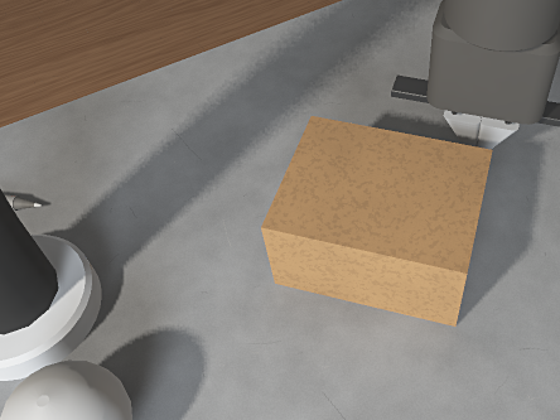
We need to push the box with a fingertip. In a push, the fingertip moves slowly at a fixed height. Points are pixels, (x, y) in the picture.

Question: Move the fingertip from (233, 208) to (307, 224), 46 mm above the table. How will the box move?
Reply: It slides, and turns counterclockwise by about 10° (seen from above).
